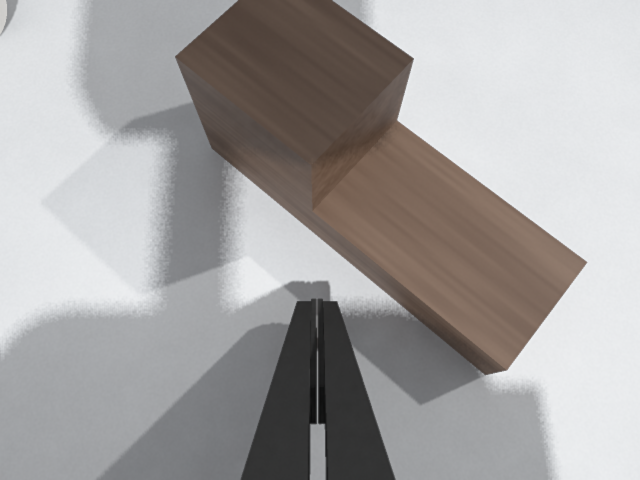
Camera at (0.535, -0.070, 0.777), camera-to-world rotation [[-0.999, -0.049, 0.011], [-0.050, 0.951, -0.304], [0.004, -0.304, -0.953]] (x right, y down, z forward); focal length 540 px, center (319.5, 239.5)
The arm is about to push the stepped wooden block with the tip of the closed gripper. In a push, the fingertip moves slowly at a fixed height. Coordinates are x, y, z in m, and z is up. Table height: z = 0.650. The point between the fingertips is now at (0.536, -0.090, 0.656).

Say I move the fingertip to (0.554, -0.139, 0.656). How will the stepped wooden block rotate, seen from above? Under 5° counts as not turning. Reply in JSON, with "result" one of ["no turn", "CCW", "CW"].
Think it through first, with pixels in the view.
The push goes from (317, 315) to (256, 122).
In the view, it goes mostly up.
The center of mass is at (351, 160). Projected to the push's height, it's at (349, 176).
The push's line passes left of the center of mass.
Pushing up, left of the center of mass, turns it clockwise.
Answer: {"result": "CW"}

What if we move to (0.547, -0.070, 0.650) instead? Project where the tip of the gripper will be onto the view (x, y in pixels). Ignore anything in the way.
(264, 408)
